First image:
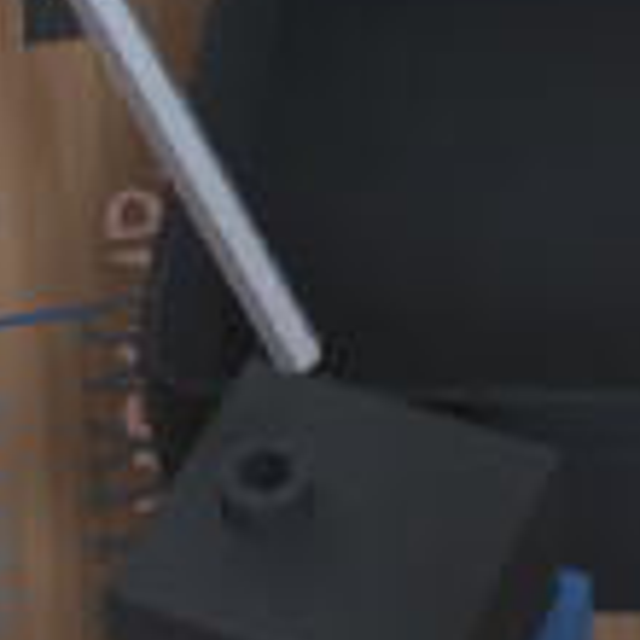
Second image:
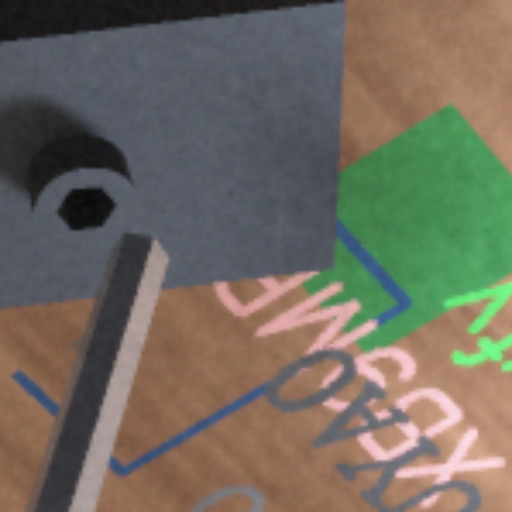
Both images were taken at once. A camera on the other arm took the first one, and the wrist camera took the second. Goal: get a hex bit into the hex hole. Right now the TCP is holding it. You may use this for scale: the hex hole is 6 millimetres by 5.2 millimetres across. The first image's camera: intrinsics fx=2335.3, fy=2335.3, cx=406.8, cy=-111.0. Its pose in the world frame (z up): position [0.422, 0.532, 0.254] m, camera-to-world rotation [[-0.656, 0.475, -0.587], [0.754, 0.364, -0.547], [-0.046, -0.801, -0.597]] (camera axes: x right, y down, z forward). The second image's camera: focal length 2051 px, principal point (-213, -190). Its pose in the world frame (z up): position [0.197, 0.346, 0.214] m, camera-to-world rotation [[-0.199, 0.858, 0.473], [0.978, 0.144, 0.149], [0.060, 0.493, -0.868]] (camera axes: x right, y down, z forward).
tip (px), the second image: (141, 251)
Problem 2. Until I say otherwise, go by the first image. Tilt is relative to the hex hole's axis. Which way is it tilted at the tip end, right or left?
right
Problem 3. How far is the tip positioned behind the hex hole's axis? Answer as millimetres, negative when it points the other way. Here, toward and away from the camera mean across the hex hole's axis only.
3.1
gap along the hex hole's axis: 12.5 mm
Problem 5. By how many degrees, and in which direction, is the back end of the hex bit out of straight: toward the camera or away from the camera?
14°, away from the camera
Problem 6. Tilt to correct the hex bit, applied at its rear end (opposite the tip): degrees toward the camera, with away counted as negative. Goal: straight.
14°
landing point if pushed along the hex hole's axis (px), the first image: (310, 440)
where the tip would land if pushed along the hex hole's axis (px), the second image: (113, 162)
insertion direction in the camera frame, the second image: [-0.06, -0.49, 0.87]
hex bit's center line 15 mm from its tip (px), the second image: (104, 368)
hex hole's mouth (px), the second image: (86, 208)
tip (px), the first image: (302, 359)
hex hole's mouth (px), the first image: (264, 470)
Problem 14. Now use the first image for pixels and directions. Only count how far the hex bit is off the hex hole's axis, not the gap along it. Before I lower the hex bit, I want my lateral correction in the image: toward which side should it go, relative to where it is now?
The left.
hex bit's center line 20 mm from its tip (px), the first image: (216, 208)
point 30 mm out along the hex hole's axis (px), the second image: (152, 444)
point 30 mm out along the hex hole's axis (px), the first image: (238, 266)
